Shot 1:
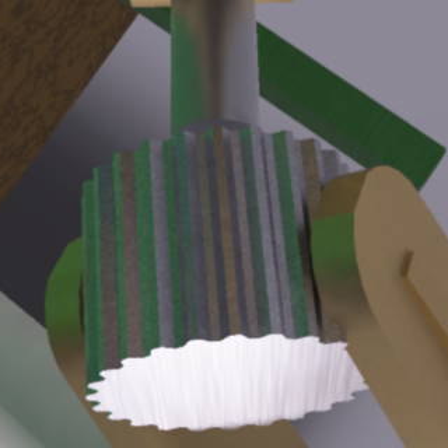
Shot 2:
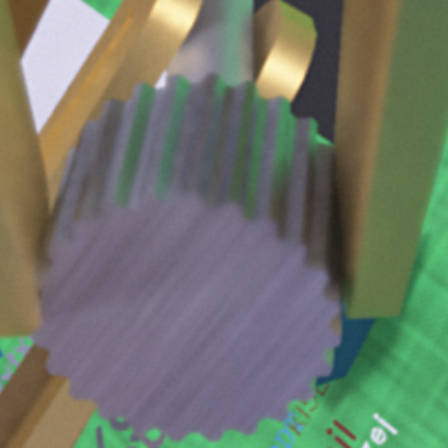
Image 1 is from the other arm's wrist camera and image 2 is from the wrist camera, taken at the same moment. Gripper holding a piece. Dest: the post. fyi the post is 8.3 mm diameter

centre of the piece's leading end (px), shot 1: (216, 189)
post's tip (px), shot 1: (216, 138)
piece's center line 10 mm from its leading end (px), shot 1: (225, 295)
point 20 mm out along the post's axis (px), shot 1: (221, 355)
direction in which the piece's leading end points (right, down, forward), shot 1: [-0.08, -0.81, 0.58]
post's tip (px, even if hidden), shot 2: (205, 164)
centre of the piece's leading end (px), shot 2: (205, 196)
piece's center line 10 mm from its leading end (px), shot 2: (193, 264)
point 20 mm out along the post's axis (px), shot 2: (199, 301)
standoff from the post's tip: 5 mm
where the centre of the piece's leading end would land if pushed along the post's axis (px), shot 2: (206, 164)
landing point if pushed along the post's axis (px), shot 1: (215, 139)
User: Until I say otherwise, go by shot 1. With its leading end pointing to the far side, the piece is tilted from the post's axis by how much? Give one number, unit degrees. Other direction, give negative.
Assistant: 2
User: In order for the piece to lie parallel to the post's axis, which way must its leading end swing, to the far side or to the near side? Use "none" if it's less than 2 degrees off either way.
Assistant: near side
